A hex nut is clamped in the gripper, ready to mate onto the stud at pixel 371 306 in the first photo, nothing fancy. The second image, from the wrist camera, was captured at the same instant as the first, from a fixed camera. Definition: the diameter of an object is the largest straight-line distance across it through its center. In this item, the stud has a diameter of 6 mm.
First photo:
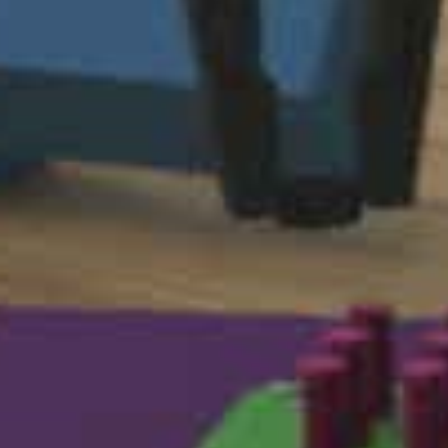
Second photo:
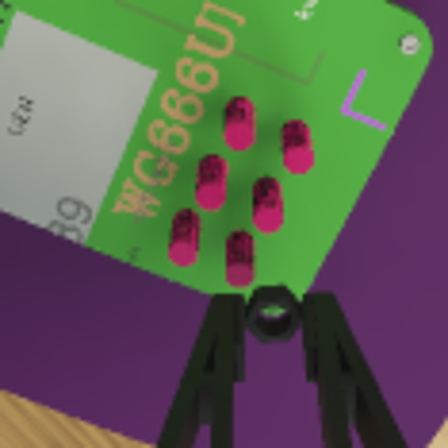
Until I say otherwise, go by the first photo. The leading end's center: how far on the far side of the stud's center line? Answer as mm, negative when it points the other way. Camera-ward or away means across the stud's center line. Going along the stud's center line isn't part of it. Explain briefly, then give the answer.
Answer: The first photo: leading end at (319, 223), stud at (371, 306)
The second photo: leading end at (272, 305), stud at (239, 276)
Let g be the gap along the axis, d the offset away from the first photo's camera, and s the offset to the right in the first photo
s ≈ -6.0 mm
In the first photo it looks 10.2 mm out along the axis: 0.97 g + 0.24 d = 10.2
In the second photo it looks 5.5 mm out along the axis: 0.52 g + 0.84 d - 0.16 s = 5.5
Solving: g = 10.8 mm, d = -1.3 mm
Answer: -1.3
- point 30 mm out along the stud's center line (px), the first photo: (364, 64)
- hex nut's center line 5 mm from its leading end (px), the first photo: (317, 182)
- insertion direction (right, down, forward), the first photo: [0.01, 0.94, 0.33]
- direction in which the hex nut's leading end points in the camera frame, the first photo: [0.04, 0.96, 0.29]
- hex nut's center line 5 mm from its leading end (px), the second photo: (273, 321)
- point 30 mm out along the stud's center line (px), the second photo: (238, 367)
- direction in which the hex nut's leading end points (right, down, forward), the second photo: [-0.02, -0.32, 0.95]
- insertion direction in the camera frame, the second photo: [0.00, -0.27, 0.96]
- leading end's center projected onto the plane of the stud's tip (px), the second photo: (270, 275)
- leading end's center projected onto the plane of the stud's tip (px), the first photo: (322, 310)
